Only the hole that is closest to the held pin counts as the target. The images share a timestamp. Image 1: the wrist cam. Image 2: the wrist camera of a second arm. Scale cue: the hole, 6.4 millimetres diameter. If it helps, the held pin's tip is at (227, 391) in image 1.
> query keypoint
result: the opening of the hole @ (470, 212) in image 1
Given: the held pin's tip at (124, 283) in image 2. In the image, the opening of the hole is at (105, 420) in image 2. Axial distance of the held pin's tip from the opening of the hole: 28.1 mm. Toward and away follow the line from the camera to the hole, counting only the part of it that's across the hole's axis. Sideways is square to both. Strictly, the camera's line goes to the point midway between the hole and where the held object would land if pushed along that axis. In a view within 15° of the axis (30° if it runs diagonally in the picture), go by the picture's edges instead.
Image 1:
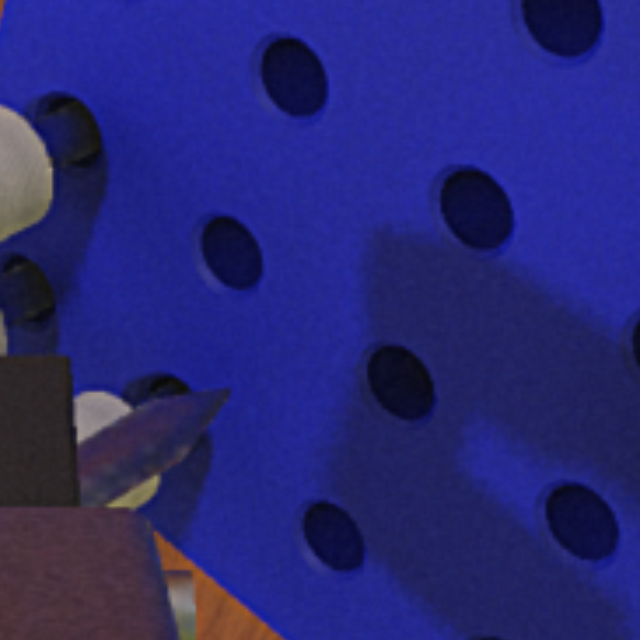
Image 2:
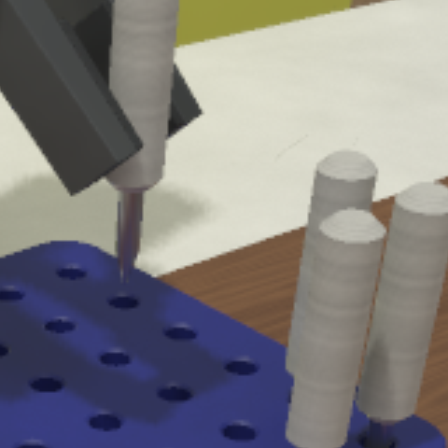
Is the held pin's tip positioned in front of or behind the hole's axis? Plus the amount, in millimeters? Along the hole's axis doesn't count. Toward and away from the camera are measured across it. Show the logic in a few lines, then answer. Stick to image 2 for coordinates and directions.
Image 2: tip at (124, 283), hole at (105, 420)
Image 1: tip at (227, 391), hole at (470, 212)
Let g be the gap along the axis, d the offset away from image 2's camera, and s the offset to the right in image 2
s ≈ 1.5 mm
In image 2 it looks 25.2 mm out along the axis: 0.86 g + 0.51 d = 25.2
In image 1 it looks 1.8 mm across the axis (down is positive): 0.97 d - 0.25 s = 1.8
Solving: g = 28.0 mm, d = 2.2 mm
Answer: 2.2 mm behind

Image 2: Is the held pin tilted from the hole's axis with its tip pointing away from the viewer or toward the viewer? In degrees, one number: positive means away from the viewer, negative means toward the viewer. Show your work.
If it were straight, the held pin would be seen about 64° from end-on
It's seen about 63° from end-on
Its back end leans 64 - 63 = 1° toward the viewer, so its tip points away from the viewer
Answer: 1

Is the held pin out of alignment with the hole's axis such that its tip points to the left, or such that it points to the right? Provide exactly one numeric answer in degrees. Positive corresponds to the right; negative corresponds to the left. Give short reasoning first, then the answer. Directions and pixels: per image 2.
Tip at (124, 283)
30 mm back along its center line: (137, 125)
If it were straight, that would be at (137, 124)
The difference has a component of 0.7 px to the left
At about 5.86 px/mm, that's 0.7 / 5.86 = 0.1 mm
Its back end leans asin(0.1 / 30) = 0° that way
Answer: 0
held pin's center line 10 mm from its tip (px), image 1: (132, 450)
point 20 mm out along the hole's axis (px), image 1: (304, 313)
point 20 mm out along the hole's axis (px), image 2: (112, 328)
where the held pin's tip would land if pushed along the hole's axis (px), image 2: (113, 414)
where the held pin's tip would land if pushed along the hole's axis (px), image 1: (465, 244)
